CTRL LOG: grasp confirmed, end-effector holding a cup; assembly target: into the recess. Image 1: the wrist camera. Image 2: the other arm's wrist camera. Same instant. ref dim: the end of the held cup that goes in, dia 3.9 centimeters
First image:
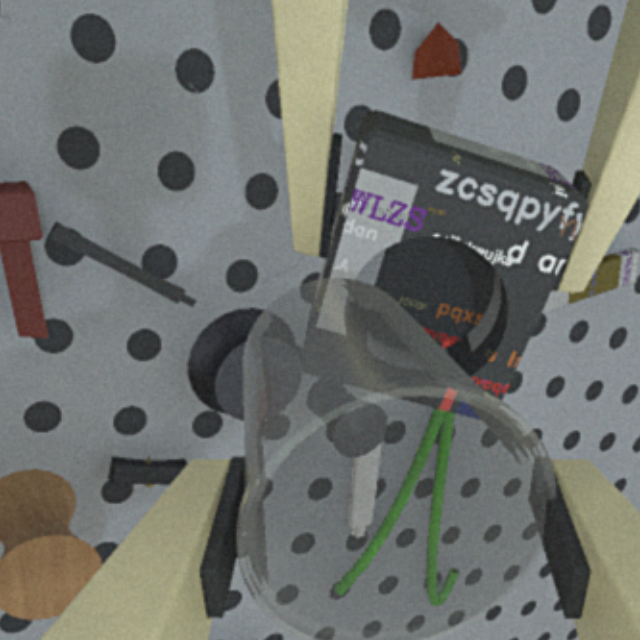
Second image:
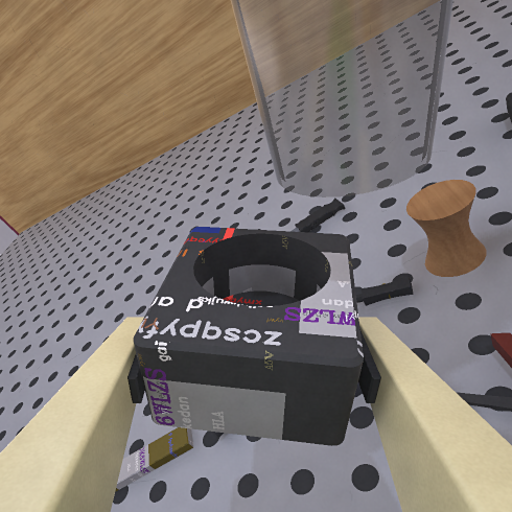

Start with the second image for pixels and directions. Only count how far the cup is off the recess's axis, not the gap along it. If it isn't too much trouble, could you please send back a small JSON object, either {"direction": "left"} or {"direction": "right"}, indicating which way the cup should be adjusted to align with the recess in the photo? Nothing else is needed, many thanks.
{"direction": "left"}
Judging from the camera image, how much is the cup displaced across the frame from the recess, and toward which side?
22.1 mm toward the right
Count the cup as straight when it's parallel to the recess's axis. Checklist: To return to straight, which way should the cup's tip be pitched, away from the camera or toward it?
The tip should be pitched 4° toward the camera.
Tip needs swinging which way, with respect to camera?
Toward the camera.
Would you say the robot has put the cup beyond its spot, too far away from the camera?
Yes
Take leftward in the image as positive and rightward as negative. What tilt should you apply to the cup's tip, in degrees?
12°
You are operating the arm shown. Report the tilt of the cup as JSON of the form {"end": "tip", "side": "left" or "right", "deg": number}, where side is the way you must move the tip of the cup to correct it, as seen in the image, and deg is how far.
{"end": "tip", "side": "left", "deg": 12}
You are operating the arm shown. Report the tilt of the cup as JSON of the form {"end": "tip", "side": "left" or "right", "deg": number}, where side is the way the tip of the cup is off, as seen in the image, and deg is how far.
{"end": "tip", "side": "right", "deg": 12}
